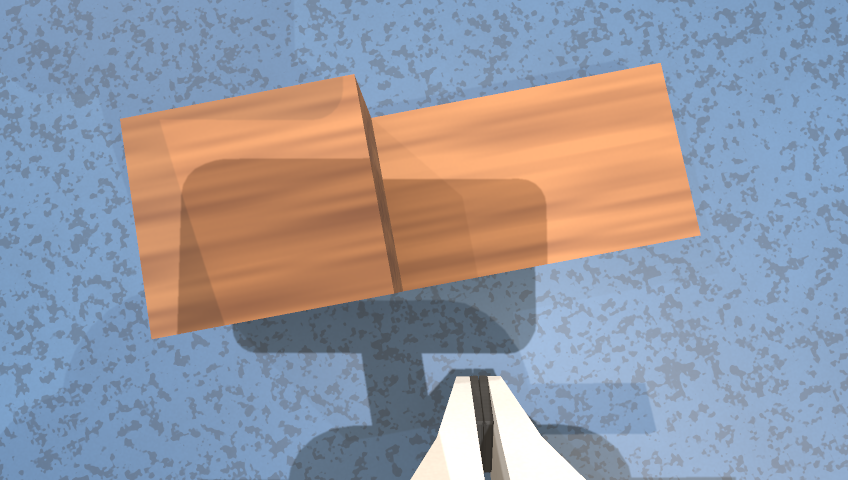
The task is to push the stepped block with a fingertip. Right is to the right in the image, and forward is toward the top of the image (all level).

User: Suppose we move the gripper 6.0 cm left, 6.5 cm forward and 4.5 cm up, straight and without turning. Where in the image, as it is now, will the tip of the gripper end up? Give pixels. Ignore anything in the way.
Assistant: (158, 77)

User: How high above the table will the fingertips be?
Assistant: 5.1 cm

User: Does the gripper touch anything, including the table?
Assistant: Yes

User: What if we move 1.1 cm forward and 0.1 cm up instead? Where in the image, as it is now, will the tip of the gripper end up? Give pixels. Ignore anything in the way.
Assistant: (477, 353)

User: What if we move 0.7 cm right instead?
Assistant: (504, 399)
